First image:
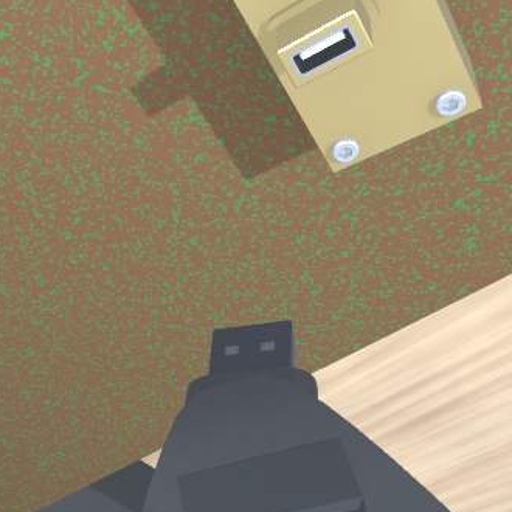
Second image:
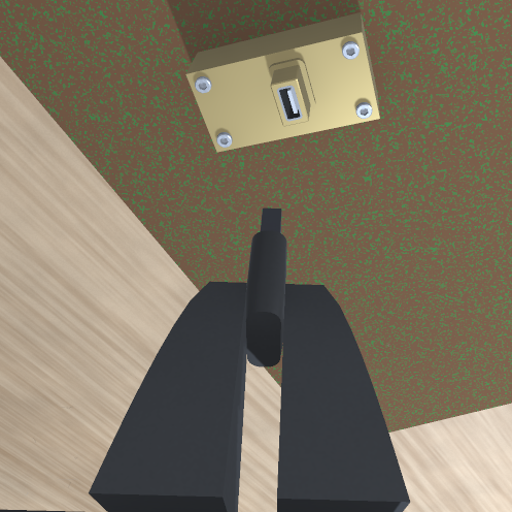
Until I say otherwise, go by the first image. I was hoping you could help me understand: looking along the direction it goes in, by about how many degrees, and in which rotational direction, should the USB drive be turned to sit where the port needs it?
17° counterclockwise
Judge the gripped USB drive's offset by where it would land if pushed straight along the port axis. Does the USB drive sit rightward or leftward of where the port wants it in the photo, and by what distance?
Leftward, 11.4 mm
